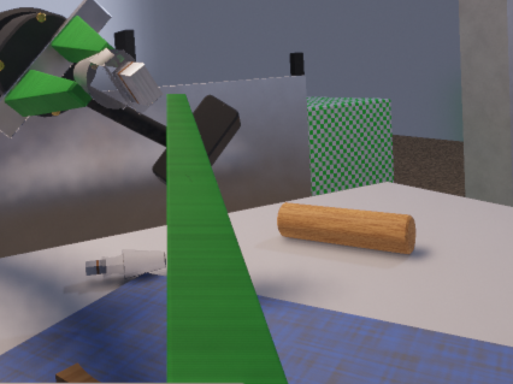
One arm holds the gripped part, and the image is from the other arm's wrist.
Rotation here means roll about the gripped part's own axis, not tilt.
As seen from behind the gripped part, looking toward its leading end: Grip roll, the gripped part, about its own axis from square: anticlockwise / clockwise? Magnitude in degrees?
13 deg anticlockwise

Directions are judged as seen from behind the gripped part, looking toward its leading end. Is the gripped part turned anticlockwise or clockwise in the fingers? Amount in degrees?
13 deg anticlockwise

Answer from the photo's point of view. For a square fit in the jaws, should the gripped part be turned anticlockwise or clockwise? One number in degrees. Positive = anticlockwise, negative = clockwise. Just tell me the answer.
13
